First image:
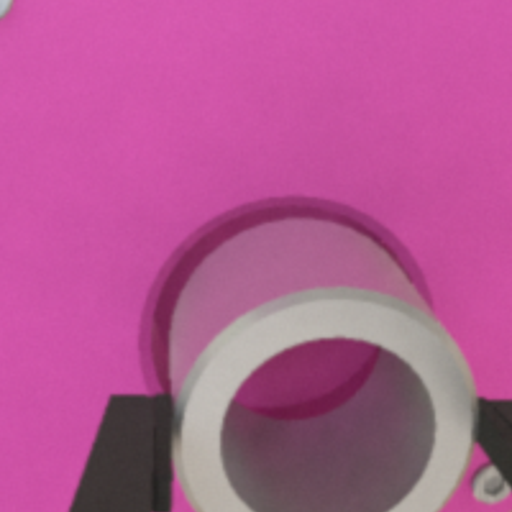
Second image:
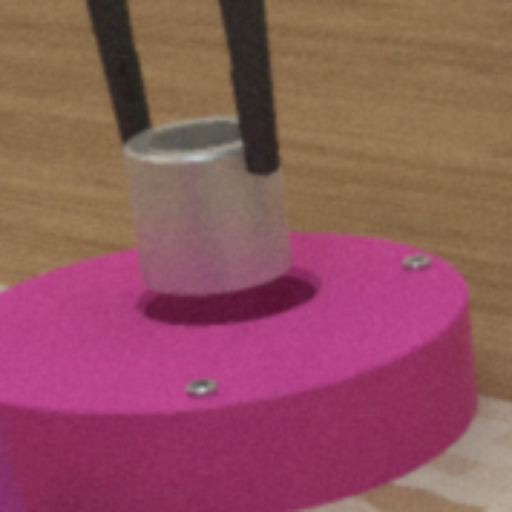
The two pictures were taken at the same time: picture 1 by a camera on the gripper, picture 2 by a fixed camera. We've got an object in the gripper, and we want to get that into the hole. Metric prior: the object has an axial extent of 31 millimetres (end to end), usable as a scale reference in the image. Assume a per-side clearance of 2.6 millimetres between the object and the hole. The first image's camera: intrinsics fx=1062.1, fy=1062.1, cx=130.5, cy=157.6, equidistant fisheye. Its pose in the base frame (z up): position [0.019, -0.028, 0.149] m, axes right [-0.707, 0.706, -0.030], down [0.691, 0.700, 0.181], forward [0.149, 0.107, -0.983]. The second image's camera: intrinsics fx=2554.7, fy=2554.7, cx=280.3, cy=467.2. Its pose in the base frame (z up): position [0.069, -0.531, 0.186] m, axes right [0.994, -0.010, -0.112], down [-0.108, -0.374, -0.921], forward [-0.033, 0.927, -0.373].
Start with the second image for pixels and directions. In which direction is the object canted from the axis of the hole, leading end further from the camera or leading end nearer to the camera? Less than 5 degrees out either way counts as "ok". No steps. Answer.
ok
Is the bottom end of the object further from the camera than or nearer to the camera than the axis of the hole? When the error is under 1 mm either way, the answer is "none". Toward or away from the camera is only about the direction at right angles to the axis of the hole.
nearer
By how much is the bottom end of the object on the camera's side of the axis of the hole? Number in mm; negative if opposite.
1.8
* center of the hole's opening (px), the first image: (289, 342)
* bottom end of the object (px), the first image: (296, 340)
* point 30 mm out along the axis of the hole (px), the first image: (317, 432)
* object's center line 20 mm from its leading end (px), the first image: (315, 399)
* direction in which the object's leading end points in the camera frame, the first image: [0.03, -0.18, 0.98]
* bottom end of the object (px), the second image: (216, 269)
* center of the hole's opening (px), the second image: (229, 293)
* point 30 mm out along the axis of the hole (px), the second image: (213, 166)
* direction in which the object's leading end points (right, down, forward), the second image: [0.11, 0.92, 0.37]
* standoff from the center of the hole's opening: 6.6 mm
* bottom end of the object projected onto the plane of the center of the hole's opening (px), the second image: (220, 297)
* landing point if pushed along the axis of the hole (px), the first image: (290, 324)
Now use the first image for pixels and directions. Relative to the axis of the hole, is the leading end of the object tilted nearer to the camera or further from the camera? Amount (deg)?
0.0 degrees
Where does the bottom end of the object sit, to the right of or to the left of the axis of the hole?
right
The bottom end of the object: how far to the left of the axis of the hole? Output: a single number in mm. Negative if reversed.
-1.0
